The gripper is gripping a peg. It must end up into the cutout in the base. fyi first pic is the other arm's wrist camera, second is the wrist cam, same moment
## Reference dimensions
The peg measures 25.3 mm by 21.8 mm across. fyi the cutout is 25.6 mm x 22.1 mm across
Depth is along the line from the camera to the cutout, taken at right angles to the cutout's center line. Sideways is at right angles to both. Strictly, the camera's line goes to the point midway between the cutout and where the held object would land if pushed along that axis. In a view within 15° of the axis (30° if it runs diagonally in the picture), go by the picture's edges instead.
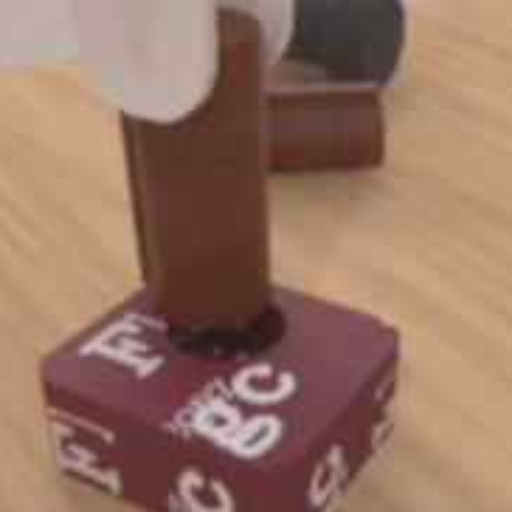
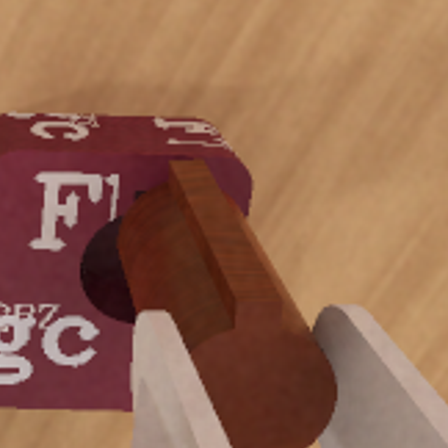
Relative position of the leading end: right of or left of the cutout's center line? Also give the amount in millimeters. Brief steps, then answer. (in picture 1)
Leading end at [214, 293], cutout at [227, 325]
Gap along the axis ≈ 1.6 mm
Pushed straight in, it lands at [215, 300]
Its miss has a component of 11.1 px left
Scale that way ≈ 5.42 px/mm
Offset = 11.1 / 5.42 = 2.0 mm
Final answer: Left, 2.0 mm

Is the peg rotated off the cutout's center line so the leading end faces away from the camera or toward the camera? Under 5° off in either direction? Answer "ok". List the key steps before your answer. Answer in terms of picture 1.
If it were straight, the peg would be seen about 58° from end-on
It's seen about 56° from end-on
Its rear end leans 58 - 56 = 2° toward the camera, so its leading end points away from the camera
Final answer: ok

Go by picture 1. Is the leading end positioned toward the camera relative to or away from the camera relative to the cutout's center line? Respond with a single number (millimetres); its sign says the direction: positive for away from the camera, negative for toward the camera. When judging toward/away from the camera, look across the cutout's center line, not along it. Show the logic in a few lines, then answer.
Picture 1: leading end at [214, 293], cutout at [227, 325]
Picture 2: leading end at [181, 238], cutout at [142, 268]
Let g be the gap along the axis, d the offset away from picture 1's camera, and s the offset to the right in picture 1
s ≈ -2.0 mm
In picture 1 it looks 6.1 mm out along the axis: 0.83 g + 0.56 d = 6.1
In picture 2 it looks 8.0 mm across the axis (right is positive): 0.99 d + 0.16 s = 8.0
Solving: g = 1.7 mm, d = 8.4 mm
Final answer: 8.4

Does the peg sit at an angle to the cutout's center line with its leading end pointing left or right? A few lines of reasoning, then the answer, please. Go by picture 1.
Leading end at [214, 293]
30 mm back along its center line: [202, 148]
If it were straight, that would be at [207, 145]
The difference has a component of 4.8 px left
At about 5.92 px/mm, that's 4.8 / 5.92 = 0.8 mm
Its rear end leans asin(0.8 / 30) = 2° that way, so its leading end points right
Final answer: Right

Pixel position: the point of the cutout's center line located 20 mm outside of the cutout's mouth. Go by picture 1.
[223, 228]

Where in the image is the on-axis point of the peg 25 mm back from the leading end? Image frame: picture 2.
[210, 306]

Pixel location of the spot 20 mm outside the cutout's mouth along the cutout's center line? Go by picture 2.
[166, 323]

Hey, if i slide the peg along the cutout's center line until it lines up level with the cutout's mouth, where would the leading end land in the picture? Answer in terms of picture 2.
[179, 234]
